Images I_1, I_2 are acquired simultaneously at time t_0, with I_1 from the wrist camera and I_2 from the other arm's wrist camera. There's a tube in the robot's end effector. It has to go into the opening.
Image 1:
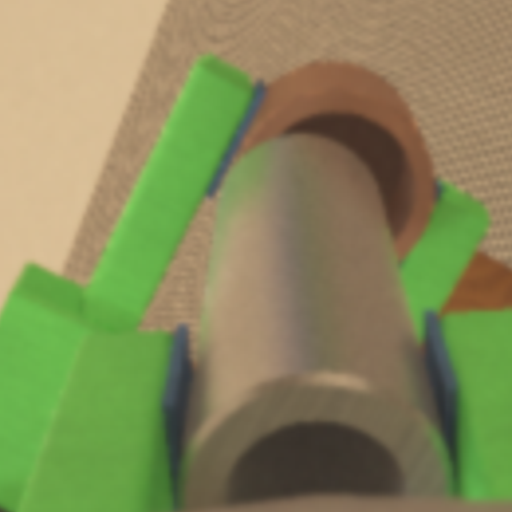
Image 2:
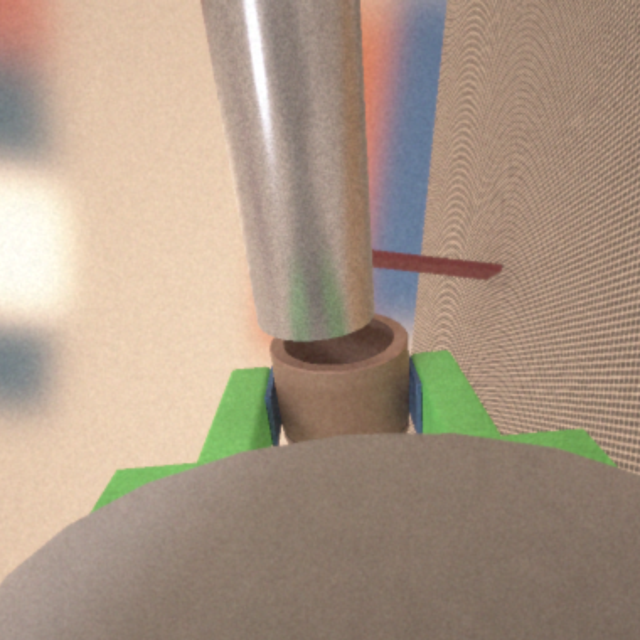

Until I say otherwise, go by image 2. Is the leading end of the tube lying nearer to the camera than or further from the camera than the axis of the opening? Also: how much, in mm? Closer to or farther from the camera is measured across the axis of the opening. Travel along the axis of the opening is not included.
nearer, 3.8 mm
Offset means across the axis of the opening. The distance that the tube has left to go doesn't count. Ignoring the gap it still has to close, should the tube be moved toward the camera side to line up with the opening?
No
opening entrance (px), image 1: [335, 192]
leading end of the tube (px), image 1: [300, 216]
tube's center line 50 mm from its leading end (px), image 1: [307, 351]
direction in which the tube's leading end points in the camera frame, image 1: [-0.03, -0.46, 0.89]
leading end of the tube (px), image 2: [316, 314]
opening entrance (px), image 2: [338, 338]
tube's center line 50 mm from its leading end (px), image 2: [283, 19]
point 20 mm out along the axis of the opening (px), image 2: [330, 248]
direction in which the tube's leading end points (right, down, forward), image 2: [0.08, 0.84, 0.54]
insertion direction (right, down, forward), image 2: [0.08, 0.84, 0.54]
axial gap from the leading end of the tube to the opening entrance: 7.7 mm
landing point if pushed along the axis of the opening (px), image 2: [319, 347]
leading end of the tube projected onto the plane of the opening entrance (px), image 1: [299, 201]
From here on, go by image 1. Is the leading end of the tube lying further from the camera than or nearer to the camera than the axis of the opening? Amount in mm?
further, 0.8 mm
